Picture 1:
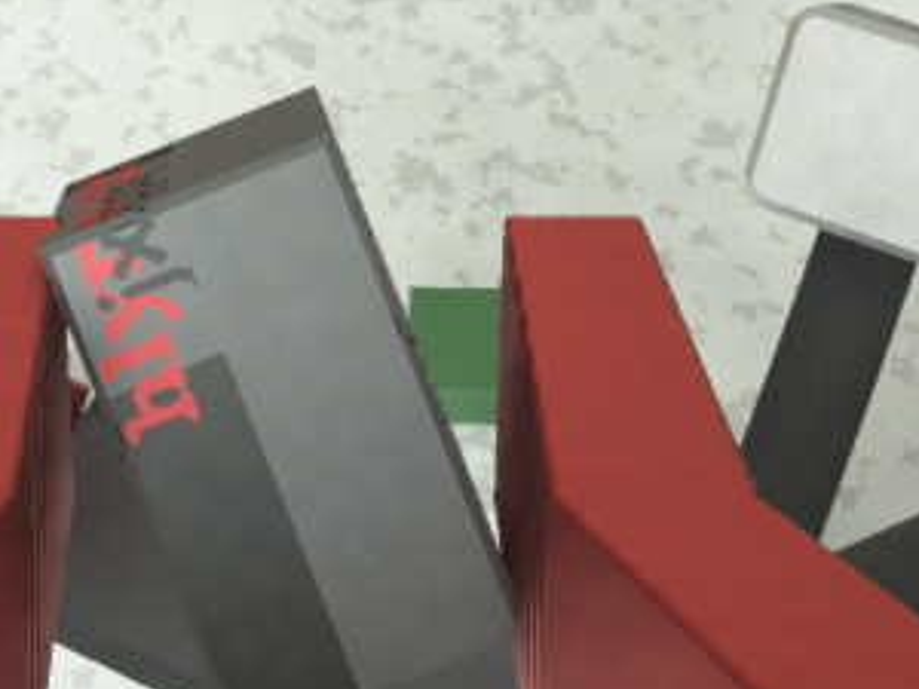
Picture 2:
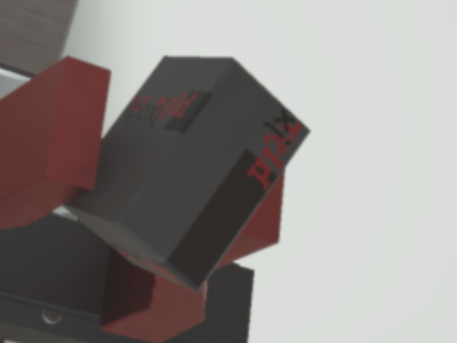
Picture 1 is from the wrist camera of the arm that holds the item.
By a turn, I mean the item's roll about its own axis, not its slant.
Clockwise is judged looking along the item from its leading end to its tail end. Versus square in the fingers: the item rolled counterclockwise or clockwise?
clockwise

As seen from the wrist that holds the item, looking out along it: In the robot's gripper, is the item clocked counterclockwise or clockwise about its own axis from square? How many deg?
counterclockwise, 22°

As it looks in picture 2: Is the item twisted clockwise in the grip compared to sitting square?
yes
